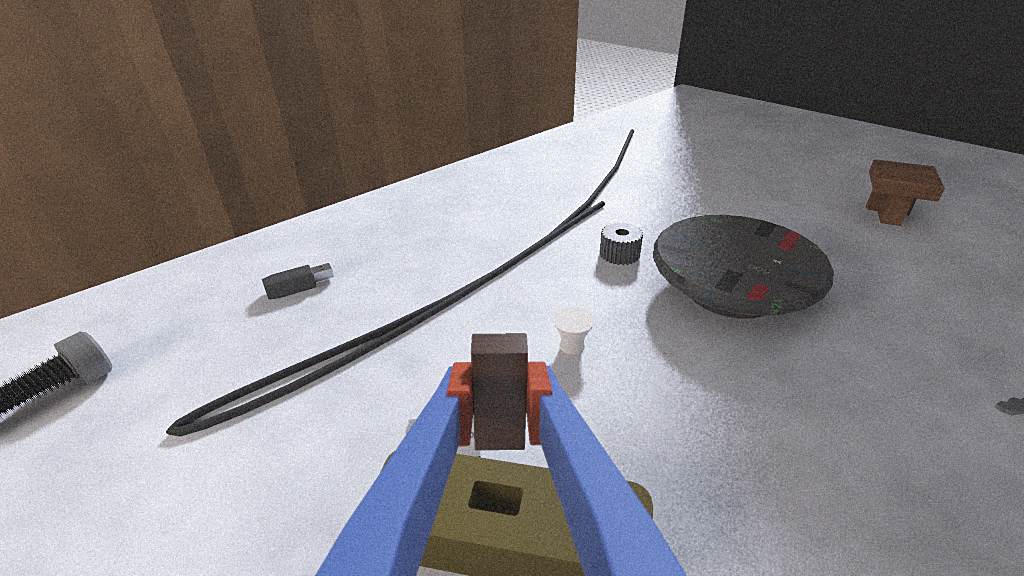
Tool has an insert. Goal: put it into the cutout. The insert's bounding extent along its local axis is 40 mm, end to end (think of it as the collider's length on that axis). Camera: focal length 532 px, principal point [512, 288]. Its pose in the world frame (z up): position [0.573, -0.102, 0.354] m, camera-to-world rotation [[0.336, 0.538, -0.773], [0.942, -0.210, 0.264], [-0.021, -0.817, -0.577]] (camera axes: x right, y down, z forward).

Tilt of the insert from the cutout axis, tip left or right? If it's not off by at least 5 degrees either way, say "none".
none
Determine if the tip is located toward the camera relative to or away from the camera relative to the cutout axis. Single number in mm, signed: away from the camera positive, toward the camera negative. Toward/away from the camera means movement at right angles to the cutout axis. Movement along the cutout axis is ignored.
4.2
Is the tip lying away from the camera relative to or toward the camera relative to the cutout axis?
away
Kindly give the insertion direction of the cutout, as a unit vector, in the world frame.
[0.00, 0.00, -1.00]
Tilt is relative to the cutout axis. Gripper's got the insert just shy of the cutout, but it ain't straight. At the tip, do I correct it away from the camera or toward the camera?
Away
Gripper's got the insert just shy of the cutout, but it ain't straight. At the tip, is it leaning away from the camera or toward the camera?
Toward
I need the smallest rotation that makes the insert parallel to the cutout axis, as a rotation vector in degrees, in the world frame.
[3, 2, 0]
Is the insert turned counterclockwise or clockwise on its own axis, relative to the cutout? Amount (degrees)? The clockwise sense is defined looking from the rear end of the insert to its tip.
counterclockwise, 13 degrees
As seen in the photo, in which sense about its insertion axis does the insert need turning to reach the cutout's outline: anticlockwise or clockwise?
clockwise
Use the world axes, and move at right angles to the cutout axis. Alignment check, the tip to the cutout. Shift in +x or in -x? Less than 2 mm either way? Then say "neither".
+x
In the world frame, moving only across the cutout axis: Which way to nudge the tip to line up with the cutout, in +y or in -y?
-y
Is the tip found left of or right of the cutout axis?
right
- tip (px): [499, 439]
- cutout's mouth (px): [495, 497]
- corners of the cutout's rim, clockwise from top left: [474, 479], [524, 488], [518, 516], [466, 507]
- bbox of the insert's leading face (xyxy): [474, 428, 525, 450]
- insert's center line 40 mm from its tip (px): [499, 343]
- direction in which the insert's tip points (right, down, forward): [-0.01, 0.85, 0.53]
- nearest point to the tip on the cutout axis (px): [492, 449]
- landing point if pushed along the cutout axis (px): [502, 486]
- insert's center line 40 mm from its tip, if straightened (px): [495, 348]
